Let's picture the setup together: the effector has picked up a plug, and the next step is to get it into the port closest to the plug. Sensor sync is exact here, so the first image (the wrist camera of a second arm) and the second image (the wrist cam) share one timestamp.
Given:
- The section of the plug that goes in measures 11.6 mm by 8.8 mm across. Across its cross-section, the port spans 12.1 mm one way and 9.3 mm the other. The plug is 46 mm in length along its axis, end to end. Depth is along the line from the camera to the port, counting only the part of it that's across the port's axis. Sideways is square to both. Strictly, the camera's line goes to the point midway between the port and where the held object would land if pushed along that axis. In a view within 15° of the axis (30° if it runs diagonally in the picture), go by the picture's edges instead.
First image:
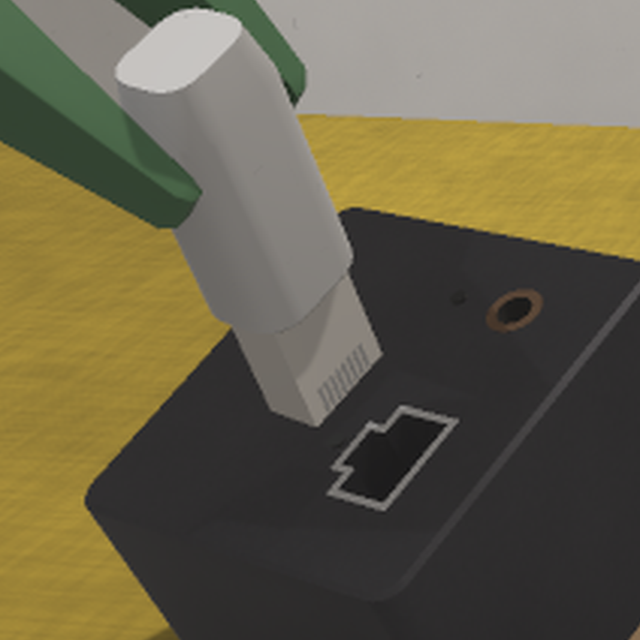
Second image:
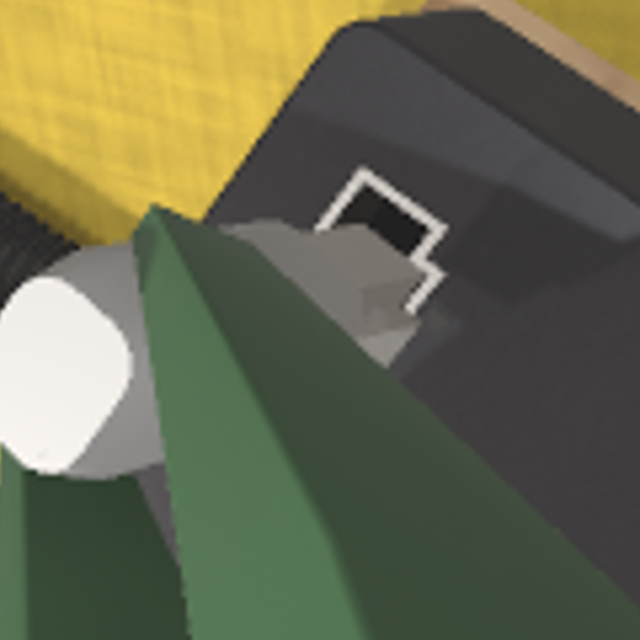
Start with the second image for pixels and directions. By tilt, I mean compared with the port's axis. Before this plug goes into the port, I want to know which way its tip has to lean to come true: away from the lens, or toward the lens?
Away from the lens
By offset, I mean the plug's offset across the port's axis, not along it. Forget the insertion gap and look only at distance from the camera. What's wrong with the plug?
Too close to the camera.
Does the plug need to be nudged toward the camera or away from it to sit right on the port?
Away from it
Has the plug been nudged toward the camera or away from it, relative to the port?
Toward it
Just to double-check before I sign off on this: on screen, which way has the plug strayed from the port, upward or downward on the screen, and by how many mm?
Downward, 3.2 mm
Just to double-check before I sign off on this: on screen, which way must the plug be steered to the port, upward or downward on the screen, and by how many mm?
Upward, 3.2 mm
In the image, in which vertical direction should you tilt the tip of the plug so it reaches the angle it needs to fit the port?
Up
